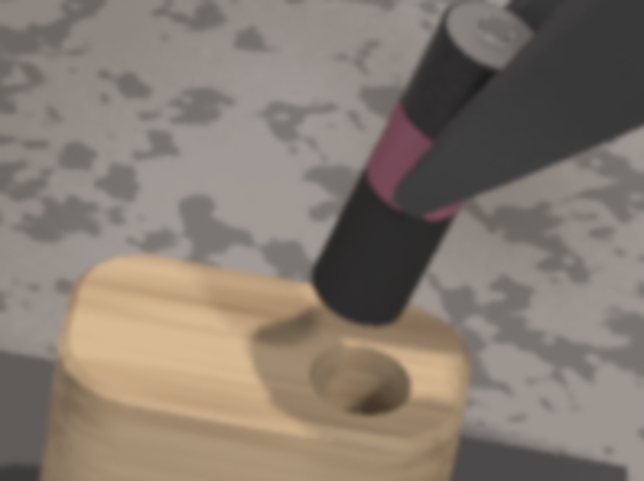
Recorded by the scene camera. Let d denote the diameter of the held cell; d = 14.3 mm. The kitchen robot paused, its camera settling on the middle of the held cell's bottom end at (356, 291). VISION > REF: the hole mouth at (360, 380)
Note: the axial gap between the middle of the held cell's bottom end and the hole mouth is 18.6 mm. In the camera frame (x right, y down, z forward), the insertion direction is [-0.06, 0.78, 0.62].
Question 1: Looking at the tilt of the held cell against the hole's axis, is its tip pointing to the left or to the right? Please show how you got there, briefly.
Tip at (356, 291)
50 mm back along its center line: (492, 35)
If it were straight, that would be at (413, 9)
The difference has a component of 83.4 px to the right
At about 7.64 px/mm, that's 83.4 / 7.64 = 10.9 mm
Its back end leans asin(10.9 / 50) = 13° that way, so its tip points to the left
Answer: left

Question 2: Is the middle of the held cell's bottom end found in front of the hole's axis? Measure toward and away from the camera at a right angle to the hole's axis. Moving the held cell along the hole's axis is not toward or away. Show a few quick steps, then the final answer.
Tip at (356, 291), hole at (360, 380)
Gap along the axis ≈ 18.6 mm
Pushed straight in, it lands at (337, 388)
Its miss has a component of 13.1 px toward the viewer
Scale that way ≈ 4.59 px/mm
Offset = 13.1 / 4.59 = 2.9 mm
Answer: yes

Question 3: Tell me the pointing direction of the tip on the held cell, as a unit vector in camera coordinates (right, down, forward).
[-0.27, 0.71, 0.65]
